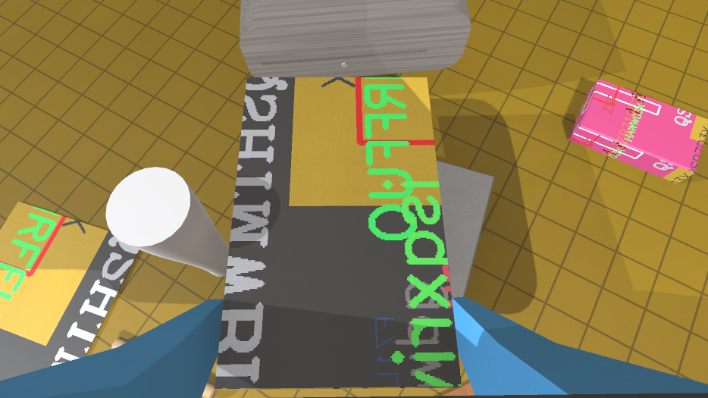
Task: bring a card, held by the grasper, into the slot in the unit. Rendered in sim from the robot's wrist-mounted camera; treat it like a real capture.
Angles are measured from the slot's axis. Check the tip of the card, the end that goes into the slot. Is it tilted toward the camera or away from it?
Away from it
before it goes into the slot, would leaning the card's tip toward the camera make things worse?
no
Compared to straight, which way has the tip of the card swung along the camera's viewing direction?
Away from the camera
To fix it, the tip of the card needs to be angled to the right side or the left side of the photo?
It needs to be angled to the left side.
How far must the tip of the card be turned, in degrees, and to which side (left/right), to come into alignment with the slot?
3 degrees, left
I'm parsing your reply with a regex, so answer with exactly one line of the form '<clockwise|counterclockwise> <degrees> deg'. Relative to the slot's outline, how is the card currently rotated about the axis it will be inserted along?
clockwise 3 deg
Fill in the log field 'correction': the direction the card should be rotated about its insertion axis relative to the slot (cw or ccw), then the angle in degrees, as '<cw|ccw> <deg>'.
ccw 3
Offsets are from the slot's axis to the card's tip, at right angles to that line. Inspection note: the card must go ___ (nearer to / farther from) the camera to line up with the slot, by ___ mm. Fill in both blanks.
Farther from, 8 mm
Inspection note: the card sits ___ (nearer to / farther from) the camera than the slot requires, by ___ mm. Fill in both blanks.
Nearer to, 8 mm
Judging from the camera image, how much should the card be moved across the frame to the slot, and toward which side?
3 mm toward the right
